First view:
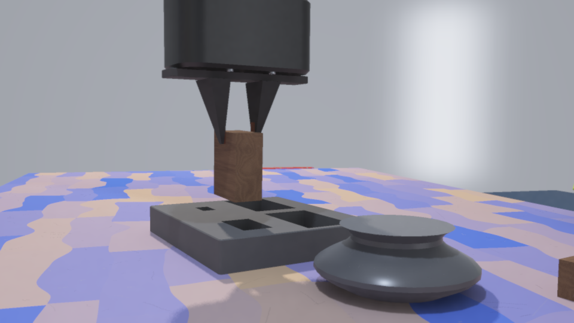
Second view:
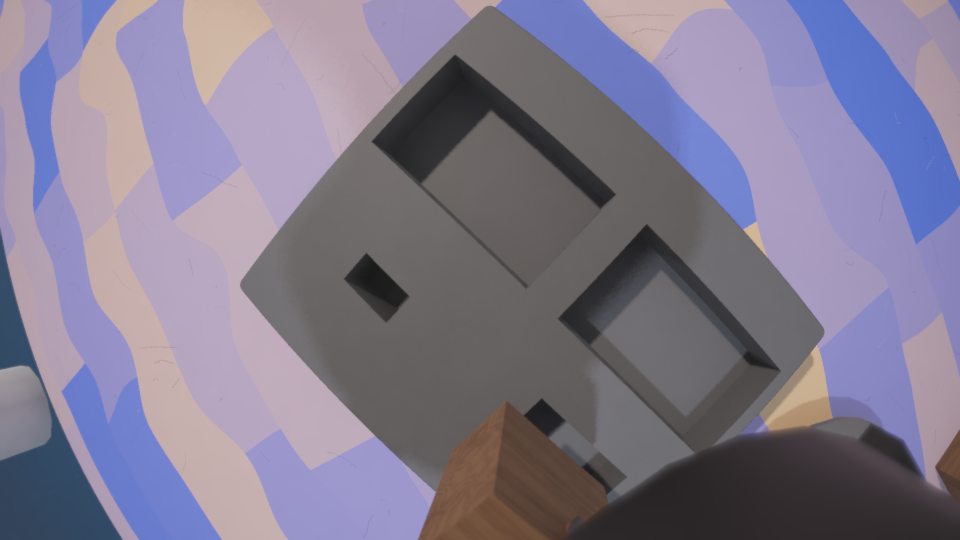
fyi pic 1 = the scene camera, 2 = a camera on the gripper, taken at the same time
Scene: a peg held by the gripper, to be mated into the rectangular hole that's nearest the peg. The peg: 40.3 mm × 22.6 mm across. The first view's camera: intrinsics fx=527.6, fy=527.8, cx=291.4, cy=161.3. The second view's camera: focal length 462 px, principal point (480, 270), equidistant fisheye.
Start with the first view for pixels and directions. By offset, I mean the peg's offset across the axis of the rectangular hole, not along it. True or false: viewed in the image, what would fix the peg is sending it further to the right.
True

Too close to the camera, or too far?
Too far.

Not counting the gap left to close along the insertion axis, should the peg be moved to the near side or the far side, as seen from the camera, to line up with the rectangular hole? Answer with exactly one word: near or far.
near

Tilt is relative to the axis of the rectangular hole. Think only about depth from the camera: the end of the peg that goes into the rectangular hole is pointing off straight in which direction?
Away from the camera

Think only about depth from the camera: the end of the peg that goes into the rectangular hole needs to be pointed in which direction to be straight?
Toward the camera
